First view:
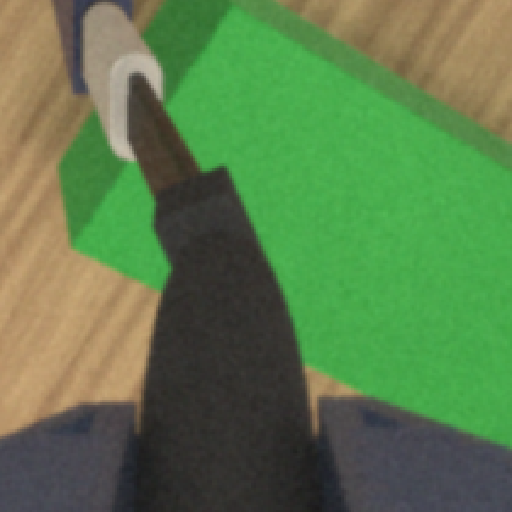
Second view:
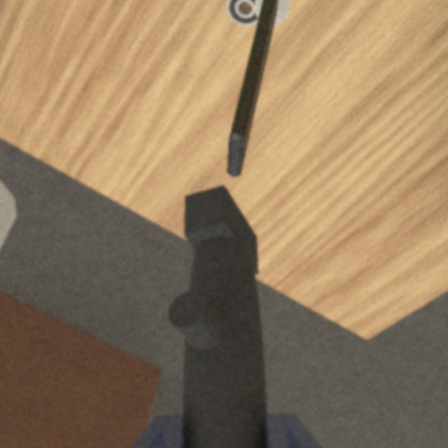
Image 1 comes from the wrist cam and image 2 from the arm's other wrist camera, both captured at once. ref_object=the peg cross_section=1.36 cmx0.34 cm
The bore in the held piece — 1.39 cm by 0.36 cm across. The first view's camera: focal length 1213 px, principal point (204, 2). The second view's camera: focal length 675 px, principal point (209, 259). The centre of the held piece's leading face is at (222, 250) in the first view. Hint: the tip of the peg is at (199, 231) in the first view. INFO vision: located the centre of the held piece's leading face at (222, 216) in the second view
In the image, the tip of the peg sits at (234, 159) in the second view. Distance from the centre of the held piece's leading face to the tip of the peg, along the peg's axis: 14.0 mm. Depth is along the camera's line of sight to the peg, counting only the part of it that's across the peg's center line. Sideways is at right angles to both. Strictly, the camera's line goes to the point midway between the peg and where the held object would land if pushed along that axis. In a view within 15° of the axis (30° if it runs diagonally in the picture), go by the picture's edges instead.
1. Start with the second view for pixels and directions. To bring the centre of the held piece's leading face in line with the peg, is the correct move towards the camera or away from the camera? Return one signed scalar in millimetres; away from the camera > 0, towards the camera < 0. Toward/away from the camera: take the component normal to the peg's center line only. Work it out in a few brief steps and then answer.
The second view: leading end at (222, 216), peg at (234, 159)
The first view: leading end at (222, 250), peg at (199, 231)
Let g be the gap along the axis, d the offset away from the second view's camera, and s the offset to the right in the second view
s ≈ 0.2 mm
In the second view it looks 12.3 mm out along the axis: 0.73 g + 0.68 d = 12.3
In the first view it looks 3.2 mm out along the axis: 0.39 g - 0.77 d - 0.51 s = 3.2
Solving: g = 14.2 mm, d = 2.9 mm
Answer: -2.9
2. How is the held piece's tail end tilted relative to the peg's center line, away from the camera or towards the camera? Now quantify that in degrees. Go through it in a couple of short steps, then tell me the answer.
If it were straight, the held piece would be seen about 52° from end-on
It's seen about 51° from end-on
Its tail end leans 52 - 51 = 1° towards the camera, so its leading end points away from the camera
Answer: 1° towards
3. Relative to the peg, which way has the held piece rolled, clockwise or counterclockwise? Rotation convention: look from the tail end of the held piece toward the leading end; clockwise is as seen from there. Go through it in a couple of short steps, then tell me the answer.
Across its leading end, its midline runs from (202, 221) to (242, 211)
Matched to the peg, that would run from (201, 216) to (243, 216)
So it's rolled about 24° counterclockwise
Answer: Counterclockwise
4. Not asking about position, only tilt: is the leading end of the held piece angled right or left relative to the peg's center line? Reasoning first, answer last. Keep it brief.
Leading end at (222, 216)
30 mm back along its center line: (224, 343)
If it were straight, that would be at (193, 341)
The difference has a component of 30.5 px right
At about 5.39 px/mm, that's 30.5 / 5.39 = 5.7 mm
Its tail end leans asin(5.7 / 30) = 11° that way, so its leading end points left
Answer: Left
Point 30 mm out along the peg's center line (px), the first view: (252, 334)
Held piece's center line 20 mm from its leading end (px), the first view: (224, 326)
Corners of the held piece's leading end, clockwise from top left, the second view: (183, 194), (224, 183), (258, 236), (220, 246)
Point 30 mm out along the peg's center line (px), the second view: (208, 271)
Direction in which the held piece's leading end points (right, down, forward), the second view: [0.00, -0.82, 0.57]
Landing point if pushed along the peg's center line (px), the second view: (233, 167)
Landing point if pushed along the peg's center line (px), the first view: (200, 209)
